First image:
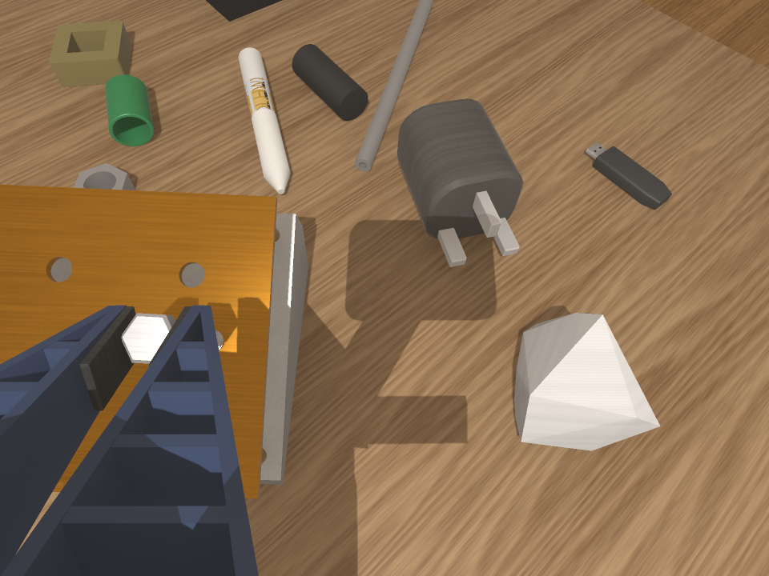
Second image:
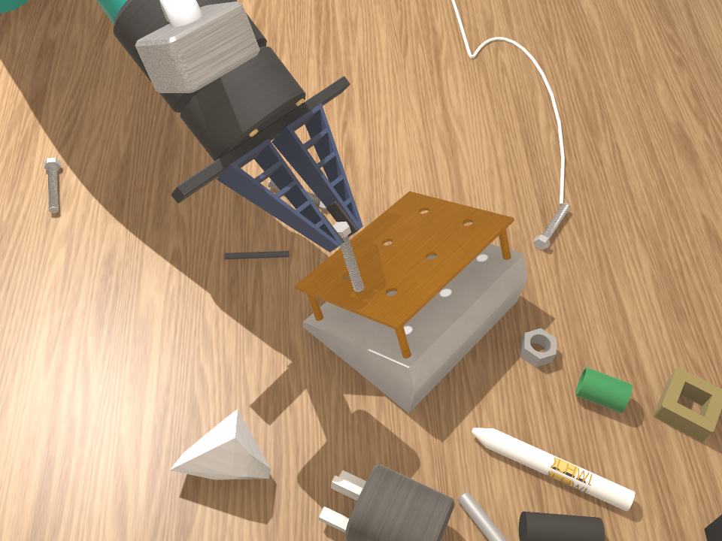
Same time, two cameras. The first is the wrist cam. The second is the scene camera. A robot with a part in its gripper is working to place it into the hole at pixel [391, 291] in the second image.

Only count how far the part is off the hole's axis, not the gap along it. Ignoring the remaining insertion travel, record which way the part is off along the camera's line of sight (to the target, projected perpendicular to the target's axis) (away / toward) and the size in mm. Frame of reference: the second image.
Away, 9.3 mm
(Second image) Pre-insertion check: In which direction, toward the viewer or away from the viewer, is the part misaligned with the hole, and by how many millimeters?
Away from the viewer, 9.3 mm
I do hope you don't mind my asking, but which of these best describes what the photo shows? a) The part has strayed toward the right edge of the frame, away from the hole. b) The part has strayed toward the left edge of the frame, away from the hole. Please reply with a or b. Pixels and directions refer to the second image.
b
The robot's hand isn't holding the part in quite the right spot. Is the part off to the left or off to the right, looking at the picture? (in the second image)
It's off to the left.
